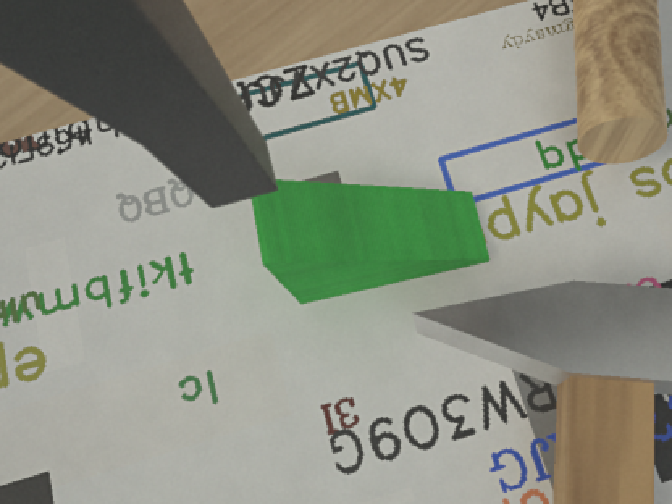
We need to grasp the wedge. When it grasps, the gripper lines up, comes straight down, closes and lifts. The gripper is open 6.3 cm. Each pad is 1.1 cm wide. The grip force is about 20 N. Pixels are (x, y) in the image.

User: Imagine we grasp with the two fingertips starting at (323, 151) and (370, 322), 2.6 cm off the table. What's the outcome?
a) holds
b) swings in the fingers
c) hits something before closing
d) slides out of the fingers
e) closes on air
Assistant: a
